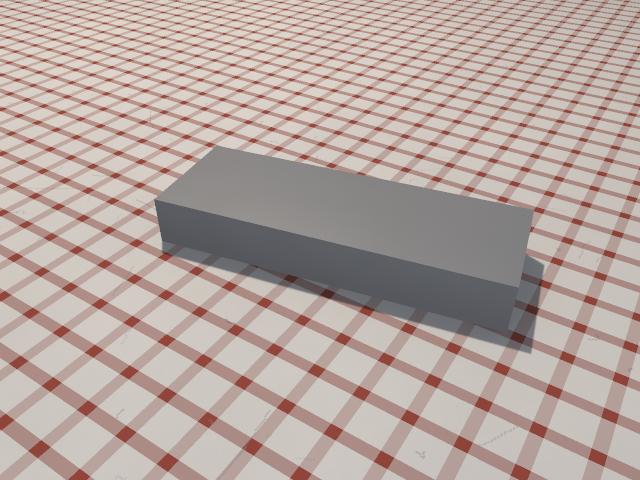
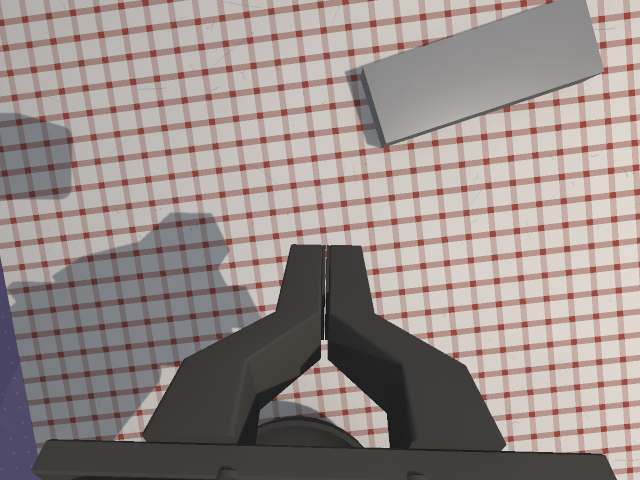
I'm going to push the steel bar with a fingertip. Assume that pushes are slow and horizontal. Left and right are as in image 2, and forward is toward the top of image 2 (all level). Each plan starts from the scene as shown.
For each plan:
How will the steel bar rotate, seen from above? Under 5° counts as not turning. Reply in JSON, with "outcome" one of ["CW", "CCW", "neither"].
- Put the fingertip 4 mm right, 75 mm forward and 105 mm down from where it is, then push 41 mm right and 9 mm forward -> {"outcome": "neither"}
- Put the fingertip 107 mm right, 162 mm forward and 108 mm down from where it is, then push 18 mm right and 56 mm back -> {"outcome": "CW"}
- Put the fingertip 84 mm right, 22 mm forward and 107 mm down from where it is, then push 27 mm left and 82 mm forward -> {"outcome": "CW"}
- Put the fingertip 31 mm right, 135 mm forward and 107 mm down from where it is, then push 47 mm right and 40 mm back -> {"outcome": "CCW"}
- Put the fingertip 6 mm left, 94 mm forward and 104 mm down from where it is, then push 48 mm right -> {"outcome": "neither"}
